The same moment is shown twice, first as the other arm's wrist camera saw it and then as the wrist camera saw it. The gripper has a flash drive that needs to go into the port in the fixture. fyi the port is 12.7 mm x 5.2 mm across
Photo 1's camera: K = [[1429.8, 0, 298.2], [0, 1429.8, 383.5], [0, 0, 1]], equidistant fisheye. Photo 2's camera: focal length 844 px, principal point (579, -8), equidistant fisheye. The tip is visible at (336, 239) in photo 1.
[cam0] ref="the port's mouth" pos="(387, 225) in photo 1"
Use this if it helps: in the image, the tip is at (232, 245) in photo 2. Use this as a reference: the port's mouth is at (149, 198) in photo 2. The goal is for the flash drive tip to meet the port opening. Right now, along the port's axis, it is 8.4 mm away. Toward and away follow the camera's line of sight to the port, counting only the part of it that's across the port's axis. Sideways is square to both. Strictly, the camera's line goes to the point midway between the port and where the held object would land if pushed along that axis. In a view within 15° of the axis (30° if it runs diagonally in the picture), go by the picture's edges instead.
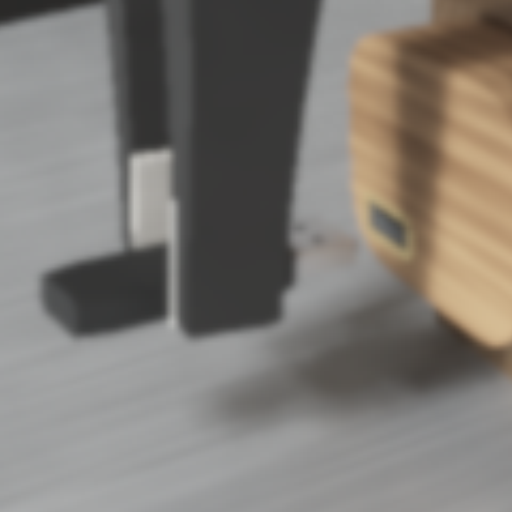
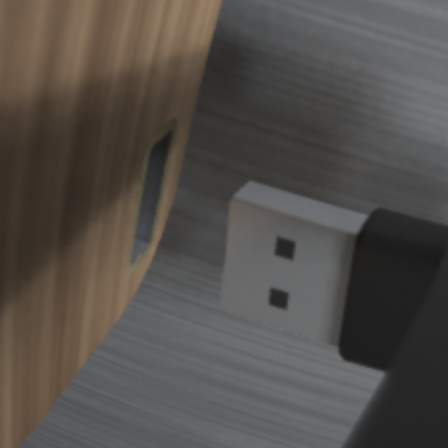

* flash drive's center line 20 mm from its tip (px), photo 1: (231, 264)
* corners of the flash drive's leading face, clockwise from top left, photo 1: (316, 214), (358, 240), (357, 265), (315, 239)
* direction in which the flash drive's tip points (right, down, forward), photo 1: [0.83, -0.24, 0.50]
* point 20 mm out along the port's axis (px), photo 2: (354, 276)
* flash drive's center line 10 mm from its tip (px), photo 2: (334, 276)
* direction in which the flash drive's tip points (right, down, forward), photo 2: [-0.97, -0.24, -0.02]
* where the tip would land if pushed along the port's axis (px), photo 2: (151, 212)
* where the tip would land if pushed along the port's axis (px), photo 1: (381, 228)
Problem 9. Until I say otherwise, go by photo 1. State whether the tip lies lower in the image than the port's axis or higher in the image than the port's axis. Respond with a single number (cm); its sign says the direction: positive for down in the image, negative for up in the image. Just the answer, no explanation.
0.01
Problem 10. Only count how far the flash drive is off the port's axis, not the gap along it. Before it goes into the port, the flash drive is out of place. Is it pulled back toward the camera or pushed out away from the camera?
Pushed out
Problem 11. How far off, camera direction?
2.5 mm too far from the camera.
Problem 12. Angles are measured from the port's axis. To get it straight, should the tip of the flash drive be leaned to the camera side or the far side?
Lean it 8° to the camera side.
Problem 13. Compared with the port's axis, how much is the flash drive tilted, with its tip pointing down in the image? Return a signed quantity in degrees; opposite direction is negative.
1
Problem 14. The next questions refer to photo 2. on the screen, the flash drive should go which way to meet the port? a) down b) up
b
